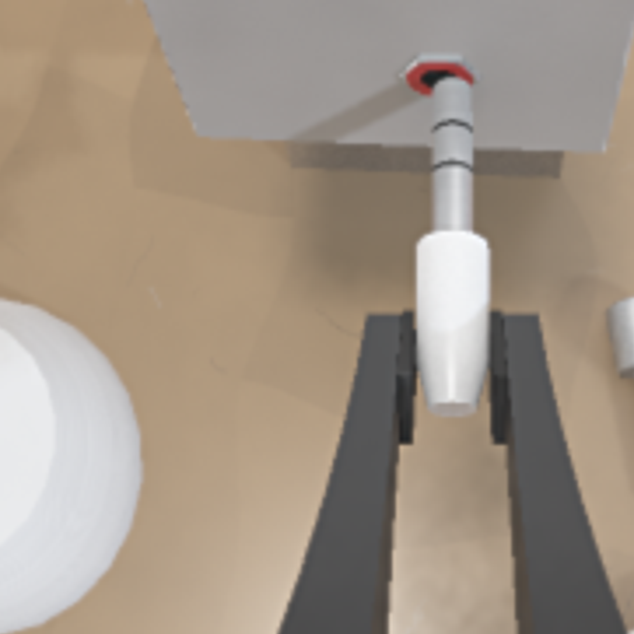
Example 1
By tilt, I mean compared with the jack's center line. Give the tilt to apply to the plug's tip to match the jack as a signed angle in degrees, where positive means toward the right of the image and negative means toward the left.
+2°

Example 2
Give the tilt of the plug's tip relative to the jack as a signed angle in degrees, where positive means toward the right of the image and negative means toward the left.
-2°

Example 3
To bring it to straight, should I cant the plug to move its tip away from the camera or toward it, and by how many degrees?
Tip toward the camera, 3°

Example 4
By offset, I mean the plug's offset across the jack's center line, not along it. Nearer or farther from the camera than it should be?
nearer

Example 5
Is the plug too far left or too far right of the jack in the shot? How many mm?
Right, 2.2 mm

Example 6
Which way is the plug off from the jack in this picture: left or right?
right

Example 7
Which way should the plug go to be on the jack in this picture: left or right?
left
